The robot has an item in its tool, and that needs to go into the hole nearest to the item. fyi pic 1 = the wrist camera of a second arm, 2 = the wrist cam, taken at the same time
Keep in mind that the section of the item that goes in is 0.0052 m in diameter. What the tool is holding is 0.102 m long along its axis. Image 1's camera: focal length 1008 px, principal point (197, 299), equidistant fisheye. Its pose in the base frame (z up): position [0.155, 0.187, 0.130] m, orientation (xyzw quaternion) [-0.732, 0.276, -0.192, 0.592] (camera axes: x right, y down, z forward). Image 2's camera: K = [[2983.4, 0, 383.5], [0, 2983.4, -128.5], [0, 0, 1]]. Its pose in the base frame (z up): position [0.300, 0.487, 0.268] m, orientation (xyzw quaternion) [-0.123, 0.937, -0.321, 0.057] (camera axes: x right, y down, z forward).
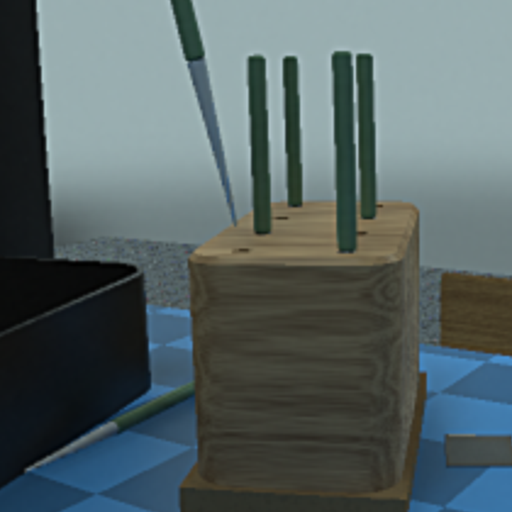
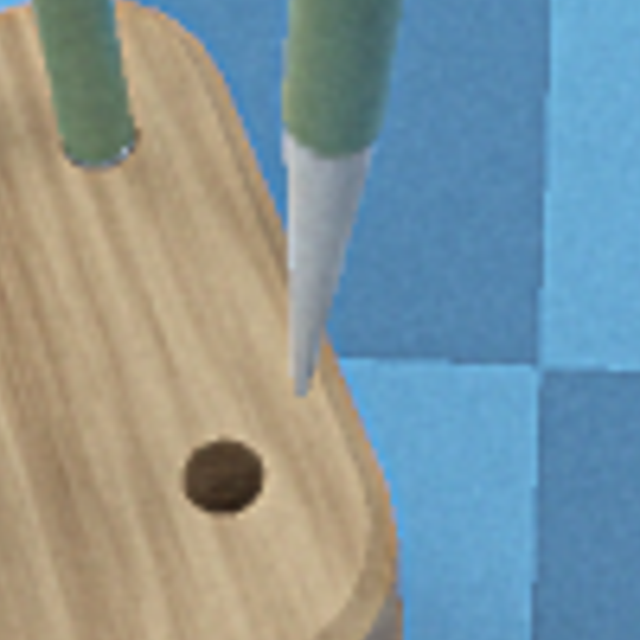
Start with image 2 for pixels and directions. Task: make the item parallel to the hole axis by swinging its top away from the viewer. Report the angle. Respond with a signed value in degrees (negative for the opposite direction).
+11

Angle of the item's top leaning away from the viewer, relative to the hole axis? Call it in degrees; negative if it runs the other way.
-11

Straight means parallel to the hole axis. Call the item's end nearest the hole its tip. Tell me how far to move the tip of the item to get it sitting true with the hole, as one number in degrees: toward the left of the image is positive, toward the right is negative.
-4°

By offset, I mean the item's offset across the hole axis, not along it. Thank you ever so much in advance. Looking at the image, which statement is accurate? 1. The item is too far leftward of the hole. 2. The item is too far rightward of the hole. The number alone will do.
2

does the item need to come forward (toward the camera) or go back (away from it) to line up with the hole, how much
forward, 1.4 mm
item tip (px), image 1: (236, 225)
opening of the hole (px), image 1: (241, 250)
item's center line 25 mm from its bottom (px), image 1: (215, 138)
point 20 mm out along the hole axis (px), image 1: (239, 181)
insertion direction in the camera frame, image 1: [0.05, 0.97, 0.22]
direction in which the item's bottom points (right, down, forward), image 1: [0.24, 0.95, 0.19]
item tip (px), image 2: (300, 390)
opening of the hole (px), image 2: (223, 477)
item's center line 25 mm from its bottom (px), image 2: (316, 260)
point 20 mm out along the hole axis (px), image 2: (201, 335)
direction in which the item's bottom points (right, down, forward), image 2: [-0.06, 0.47, 0.88]
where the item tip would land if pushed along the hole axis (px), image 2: (306, 447)
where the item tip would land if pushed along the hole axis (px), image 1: (237, 254)

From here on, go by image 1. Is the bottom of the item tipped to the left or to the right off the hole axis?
right

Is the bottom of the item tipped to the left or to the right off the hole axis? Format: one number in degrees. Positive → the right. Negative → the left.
+11
